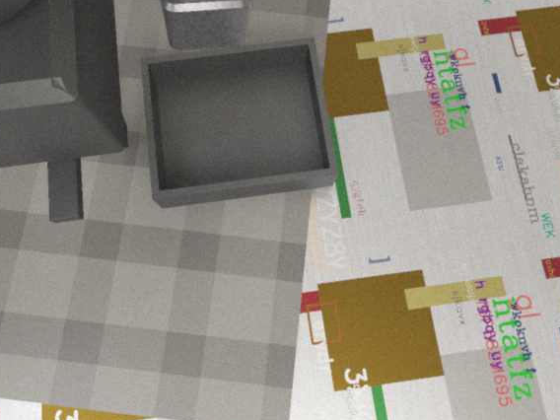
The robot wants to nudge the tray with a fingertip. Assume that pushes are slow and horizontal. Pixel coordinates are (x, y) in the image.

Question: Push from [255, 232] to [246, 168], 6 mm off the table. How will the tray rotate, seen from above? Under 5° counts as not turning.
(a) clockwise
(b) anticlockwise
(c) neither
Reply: c

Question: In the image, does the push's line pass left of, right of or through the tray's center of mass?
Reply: Through it

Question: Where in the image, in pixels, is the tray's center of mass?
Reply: [238, 125]

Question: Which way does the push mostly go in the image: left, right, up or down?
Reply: up
